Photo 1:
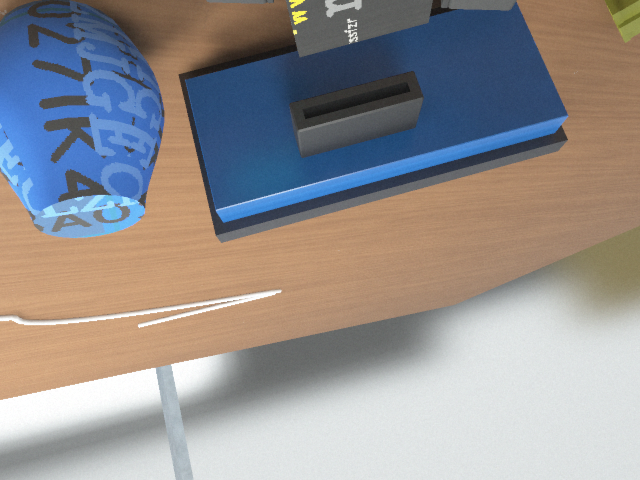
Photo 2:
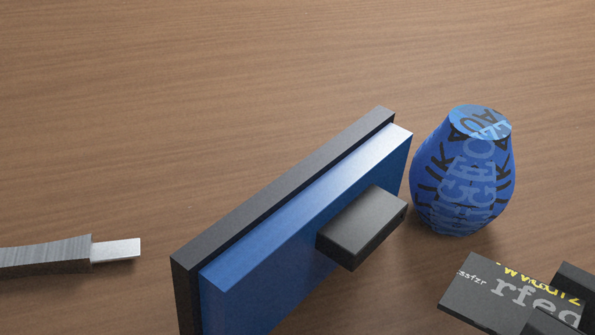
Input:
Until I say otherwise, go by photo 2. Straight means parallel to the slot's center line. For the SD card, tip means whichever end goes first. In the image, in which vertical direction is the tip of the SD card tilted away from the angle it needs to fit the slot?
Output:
Down
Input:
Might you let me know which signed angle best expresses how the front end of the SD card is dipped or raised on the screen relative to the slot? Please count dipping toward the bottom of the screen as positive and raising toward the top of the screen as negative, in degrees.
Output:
+6°
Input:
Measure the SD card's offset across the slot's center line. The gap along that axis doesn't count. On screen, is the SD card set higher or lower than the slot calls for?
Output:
higher
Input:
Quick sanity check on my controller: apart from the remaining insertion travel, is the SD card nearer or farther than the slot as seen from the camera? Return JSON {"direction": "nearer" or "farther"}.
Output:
{"direction": "nearer"}
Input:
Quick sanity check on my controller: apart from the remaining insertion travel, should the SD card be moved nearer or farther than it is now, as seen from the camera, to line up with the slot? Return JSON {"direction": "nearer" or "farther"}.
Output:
{"direction": "farther"}
